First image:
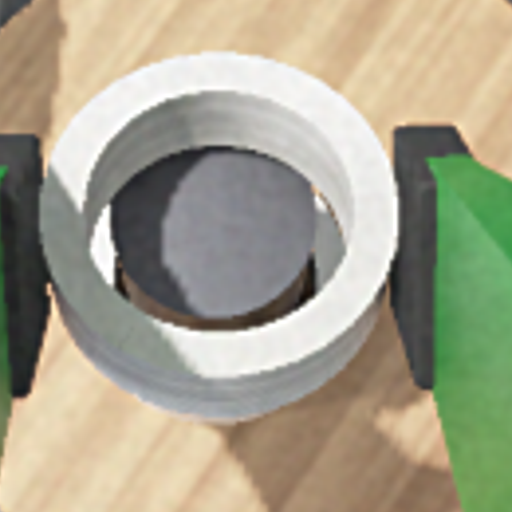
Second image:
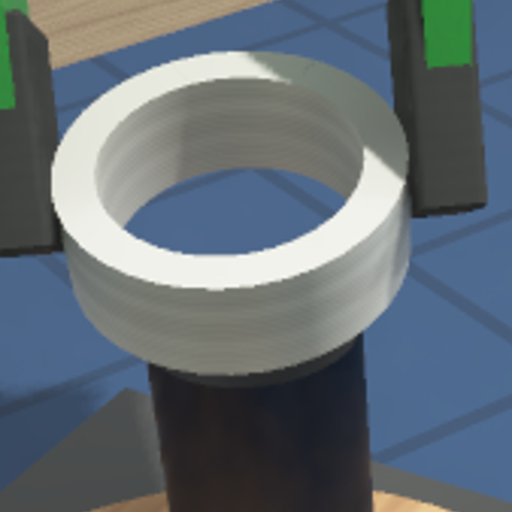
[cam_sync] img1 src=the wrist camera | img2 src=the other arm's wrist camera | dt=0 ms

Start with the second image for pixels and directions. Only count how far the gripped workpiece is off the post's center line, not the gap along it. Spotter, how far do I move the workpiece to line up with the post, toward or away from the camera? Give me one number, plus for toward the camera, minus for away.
+5.6 mm
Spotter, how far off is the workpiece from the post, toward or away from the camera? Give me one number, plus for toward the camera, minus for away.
-5.6 mm
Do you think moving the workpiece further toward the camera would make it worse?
No
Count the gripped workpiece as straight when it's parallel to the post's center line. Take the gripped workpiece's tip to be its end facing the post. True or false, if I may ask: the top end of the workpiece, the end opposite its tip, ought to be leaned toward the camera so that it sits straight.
False
